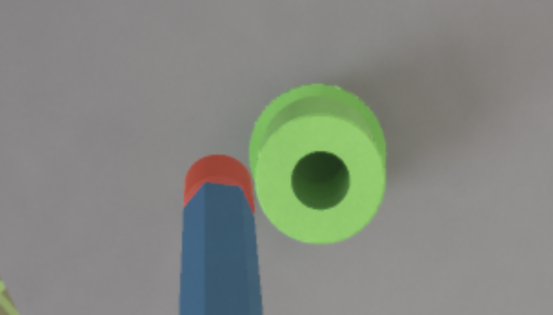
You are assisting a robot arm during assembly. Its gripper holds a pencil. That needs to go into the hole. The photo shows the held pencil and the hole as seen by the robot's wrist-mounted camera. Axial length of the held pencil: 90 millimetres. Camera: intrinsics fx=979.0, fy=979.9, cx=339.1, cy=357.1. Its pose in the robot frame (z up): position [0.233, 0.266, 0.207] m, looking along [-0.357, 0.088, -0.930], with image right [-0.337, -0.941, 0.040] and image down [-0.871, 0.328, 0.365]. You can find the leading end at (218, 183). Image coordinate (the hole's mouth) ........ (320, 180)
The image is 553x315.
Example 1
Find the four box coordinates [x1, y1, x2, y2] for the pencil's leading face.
[192, 158, 244, 206]
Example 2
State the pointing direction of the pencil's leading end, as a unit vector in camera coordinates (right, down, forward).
[-0.11, -0.57, 0.82]
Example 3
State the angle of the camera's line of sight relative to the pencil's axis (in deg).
24.4
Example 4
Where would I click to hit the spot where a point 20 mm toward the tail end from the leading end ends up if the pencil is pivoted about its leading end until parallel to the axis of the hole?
(205, 217)
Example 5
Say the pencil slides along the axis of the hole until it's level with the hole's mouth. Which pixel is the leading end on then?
(230, 152)
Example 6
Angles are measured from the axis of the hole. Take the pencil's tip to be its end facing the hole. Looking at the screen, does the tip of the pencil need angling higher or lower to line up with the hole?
Lower
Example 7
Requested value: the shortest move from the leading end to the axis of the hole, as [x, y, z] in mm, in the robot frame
[-9.3, -12.0, 0.0]
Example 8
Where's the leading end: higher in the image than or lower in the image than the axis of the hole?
higher
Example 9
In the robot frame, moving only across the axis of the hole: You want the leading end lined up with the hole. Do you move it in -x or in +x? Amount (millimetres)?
9.3 mm -x
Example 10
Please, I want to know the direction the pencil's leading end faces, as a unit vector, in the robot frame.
[0.24, -0.01, -0.97]
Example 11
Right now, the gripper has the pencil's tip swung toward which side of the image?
Left
